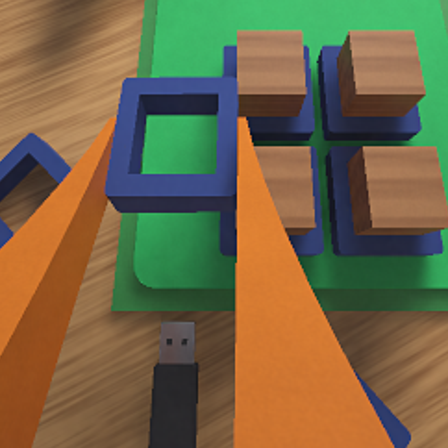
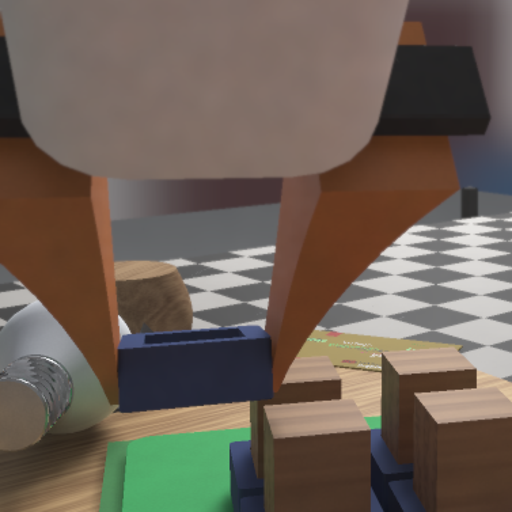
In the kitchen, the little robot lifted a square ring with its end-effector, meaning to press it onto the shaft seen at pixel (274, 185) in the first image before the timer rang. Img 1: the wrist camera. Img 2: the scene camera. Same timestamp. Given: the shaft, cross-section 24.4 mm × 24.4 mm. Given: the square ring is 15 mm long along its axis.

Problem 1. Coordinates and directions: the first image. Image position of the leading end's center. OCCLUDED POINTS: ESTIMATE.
(180, 151)
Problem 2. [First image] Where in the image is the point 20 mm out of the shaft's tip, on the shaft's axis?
(278, 173)
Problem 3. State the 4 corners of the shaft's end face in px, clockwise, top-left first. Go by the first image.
(236, 145), (309, 145), (315, 227), (236, 227)
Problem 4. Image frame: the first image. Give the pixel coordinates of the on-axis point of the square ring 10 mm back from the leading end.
(177, 139)
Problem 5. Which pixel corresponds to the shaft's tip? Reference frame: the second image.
(315, 417)
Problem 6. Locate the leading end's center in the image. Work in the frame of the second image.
(195, 394)
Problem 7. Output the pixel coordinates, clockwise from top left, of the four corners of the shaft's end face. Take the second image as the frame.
(263, 405), (352, 398), (371, 429), (273, 438)
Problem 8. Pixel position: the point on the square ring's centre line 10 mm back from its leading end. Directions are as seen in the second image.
(194, 356)
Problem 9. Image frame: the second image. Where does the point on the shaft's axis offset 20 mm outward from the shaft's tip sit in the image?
(315, 342)
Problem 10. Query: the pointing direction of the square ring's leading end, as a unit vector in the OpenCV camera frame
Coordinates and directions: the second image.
[0.05, 1.00, -0.04]
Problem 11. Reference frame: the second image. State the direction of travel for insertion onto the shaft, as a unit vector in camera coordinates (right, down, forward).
[-0.01, 0.99, 0.12]
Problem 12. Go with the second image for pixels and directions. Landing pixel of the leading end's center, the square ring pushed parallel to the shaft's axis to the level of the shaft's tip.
(196, 415)
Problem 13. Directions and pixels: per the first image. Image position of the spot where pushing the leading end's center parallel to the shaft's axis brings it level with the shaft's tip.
(182, 155)
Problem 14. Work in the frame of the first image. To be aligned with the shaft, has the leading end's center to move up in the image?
no
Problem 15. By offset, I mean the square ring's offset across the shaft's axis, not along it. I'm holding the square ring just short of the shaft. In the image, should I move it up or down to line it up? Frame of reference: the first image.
down
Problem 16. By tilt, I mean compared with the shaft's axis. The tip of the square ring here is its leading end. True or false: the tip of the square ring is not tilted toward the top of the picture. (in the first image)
True
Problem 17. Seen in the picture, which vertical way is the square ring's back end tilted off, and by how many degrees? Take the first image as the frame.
Up, 10°
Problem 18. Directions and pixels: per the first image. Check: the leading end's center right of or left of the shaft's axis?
left
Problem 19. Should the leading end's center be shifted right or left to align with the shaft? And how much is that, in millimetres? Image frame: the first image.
30 mm right
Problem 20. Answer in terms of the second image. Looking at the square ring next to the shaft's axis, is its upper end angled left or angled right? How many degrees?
2° left
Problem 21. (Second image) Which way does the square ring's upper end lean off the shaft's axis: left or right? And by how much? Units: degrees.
2° left
